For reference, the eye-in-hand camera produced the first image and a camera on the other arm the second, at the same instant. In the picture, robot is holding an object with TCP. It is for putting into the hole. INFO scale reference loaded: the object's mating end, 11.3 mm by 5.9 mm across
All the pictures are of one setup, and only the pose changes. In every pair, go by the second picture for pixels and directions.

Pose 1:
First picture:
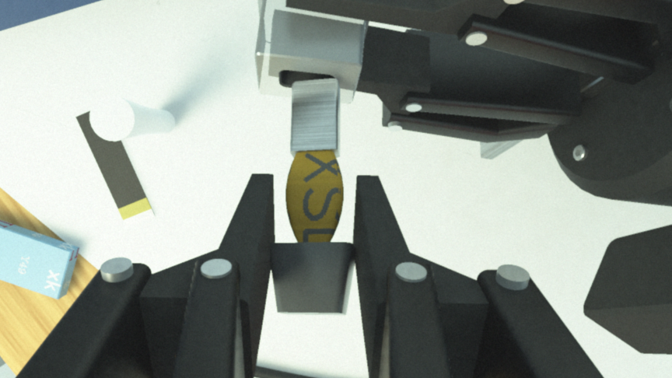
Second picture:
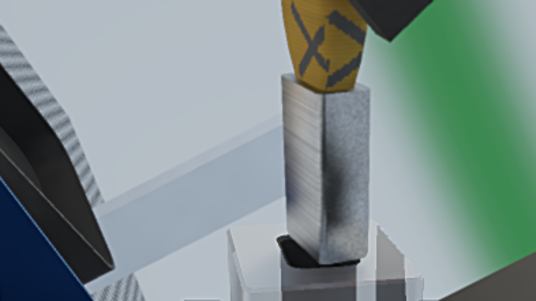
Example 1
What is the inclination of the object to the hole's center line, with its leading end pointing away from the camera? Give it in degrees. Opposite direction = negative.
+5
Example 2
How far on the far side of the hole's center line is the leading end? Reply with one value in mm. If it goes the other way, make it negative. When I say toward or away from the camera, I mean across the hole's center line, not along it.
-2.3
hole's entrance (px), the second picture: (316, 249)
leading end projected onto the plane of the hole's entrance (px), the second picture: (326, 255)
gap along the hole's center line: 1.3 mm

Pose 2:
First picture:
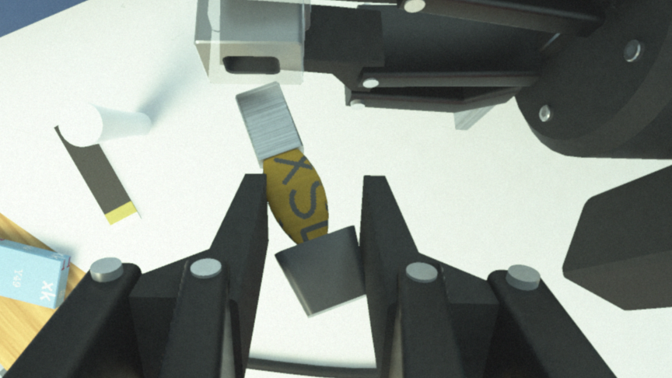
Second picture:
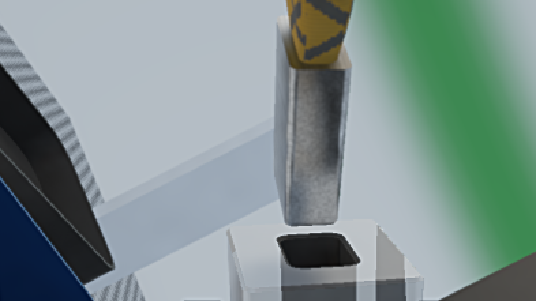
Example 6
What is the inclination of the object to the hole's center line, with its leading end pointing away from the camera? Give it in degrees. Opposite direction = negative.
+21
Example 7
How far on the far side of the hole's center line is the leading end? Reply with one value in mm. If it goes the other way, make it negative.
-1.7
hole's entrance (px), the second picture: (316, 249)
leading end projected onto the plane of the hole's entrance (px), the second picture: (305, 253)
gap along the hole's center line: 6.6 mm

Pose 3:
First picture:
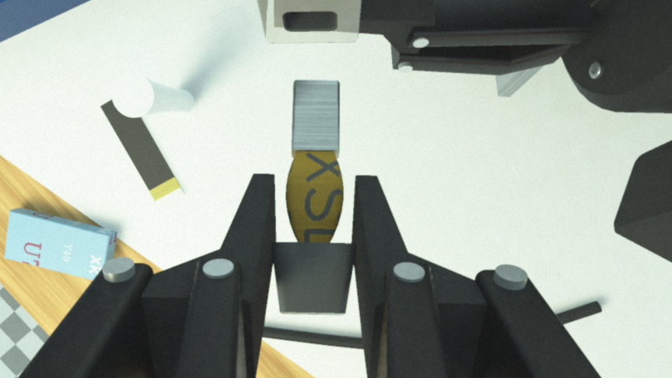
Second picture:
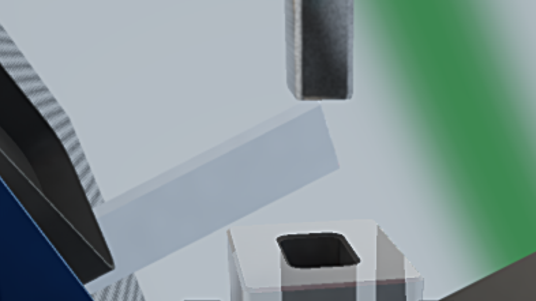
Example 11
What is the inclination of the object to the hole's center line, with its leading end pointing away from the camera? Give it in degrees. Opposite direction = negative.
0
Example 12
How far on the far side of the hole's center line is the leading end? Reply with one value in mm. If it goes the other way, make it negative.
-1.8
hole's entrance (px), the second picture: (316, 249)
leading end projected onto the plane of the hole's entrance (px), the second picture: (319, 254)
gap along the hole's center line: 17.6 mm

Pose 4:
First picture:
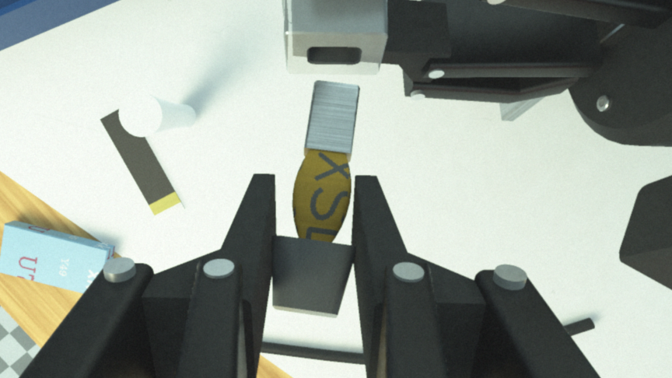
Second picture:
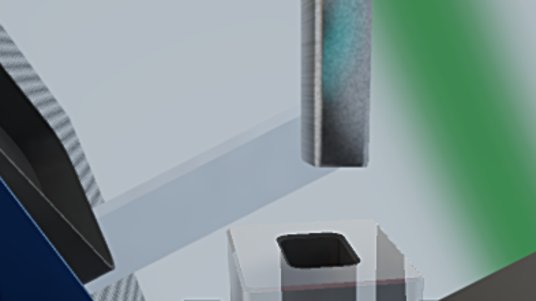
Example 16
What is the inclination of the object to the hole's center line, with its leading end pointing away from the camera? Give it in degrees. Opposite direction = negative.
-7
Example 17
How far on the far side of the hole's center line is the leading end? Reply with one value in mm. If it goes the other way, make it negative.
-0.3
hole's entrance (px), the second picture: (316, 249)
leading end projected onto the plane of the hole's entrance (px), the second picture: (333, 250)
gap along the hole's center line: 9.9 mm

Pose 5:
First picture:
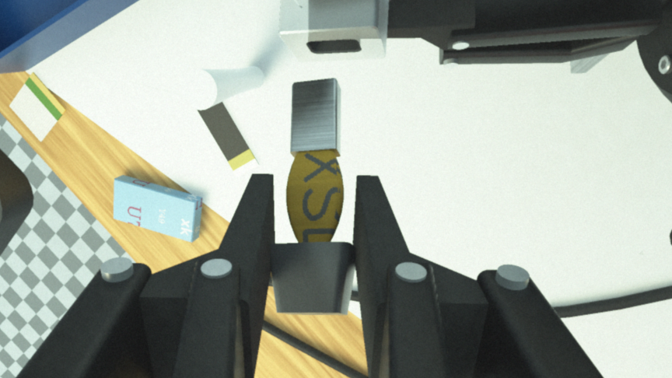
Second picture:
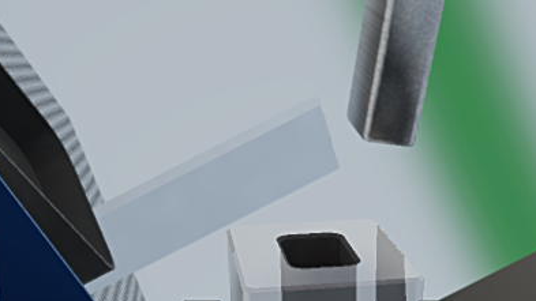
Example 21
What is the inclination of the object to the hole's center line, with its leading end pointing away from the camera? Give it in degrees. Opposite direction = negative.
+3
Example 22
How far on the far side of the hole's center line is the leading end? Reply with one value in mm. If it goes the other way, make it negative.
+3.4
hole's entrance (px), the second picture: (316, 249)
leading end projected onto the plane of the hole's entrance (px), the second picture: (376, 241)
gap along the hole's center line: 12.7 mm
